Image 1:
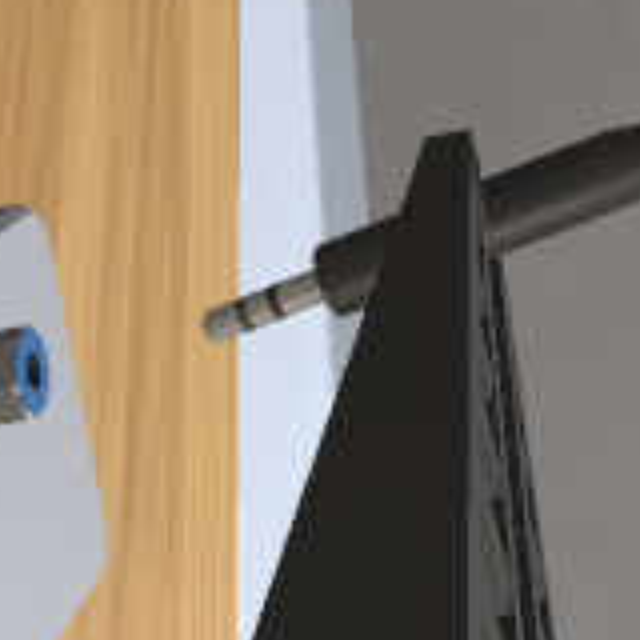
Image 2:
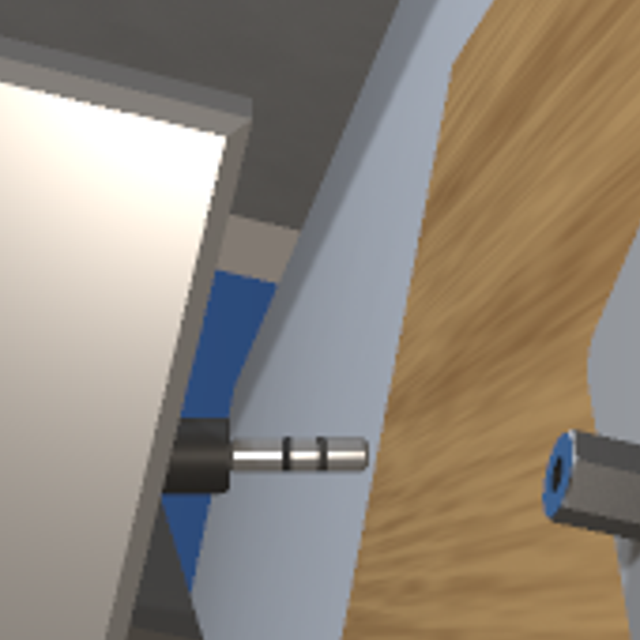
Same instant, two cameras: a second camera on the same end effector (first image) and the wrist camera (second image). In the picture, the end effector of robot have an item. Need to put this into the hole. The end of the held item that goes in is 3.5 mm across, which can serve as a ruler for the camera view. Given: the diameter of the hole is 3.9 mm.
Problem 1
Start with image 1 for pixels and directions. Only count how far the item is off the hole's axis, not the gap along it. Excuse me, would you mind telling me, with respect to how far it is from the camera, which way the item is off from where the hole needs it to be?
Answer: Too near the camera
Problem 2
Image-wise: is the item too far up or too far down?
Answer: Too far up
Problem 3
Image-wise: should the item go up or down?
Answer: Down
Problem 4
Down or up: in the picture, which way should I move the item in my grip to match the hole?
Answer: down
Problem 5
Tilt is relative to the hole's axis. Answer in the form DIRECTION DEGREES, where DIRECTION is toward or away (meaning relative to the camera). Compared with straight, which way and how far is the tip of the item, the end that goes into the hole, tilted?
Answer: away 8.1
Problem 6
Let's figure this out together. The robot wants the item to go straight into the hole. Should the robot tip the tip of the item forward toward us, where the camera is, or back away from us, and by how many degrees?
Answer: Forward toward us, 8.1 degrees.
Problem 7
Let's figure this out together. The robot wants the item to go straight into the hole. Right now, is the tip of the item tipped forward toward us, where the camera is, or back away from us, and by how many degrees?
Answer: Back away from us, 8.1 degrees.
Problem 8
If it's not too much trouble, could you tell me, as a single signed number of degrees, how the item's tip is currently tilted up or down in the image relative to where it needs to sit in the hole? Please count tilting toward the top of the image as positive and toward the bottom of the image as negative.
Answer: -10.7°
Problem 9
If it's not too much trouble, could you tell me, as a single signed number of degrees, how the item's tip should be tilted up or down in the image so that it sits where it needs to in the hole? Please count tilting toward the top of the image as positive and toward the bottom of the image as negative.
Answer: +10.7°
